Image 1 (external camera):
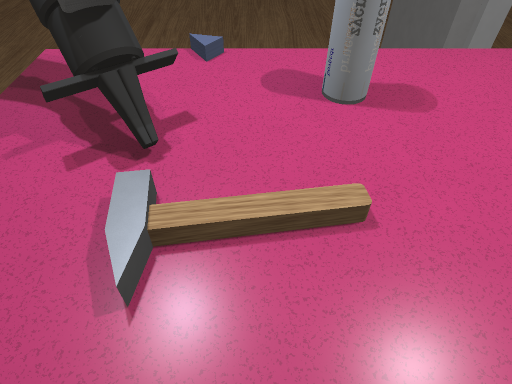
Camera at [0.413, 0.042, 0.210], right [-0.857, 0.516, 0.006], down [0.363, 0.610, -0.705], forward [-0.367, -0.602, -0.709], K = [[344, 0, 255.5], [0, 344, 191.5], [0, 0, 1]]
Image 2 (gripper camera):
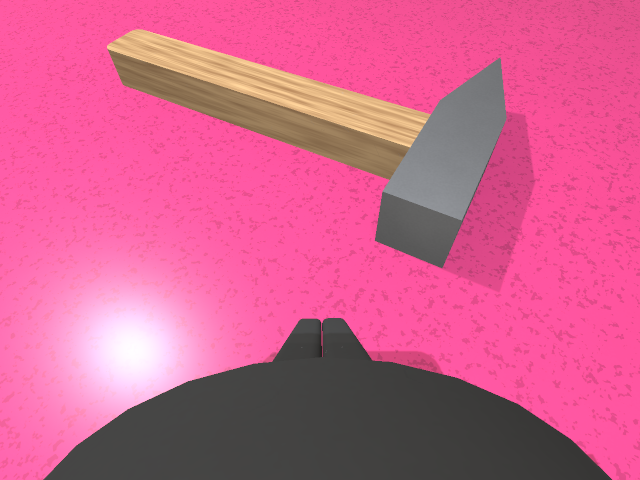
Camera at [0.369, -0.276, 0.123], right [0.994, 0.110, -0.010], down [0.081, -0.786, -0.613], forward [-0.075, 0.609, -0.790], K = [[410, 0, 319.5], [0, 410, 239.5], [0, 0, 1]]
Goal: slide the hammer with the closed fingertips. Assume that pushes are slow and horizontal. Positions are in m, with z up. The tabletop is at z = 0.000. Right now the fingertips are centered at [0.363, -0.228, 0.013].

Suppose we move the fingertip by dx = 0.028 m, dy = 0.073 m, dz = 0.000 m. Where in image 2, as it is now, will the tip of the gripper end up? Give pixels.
[415, 175]

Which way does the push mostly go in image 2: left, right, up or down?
up

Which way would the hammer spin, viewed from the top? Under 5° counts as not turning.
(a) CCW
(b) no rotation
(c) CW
b
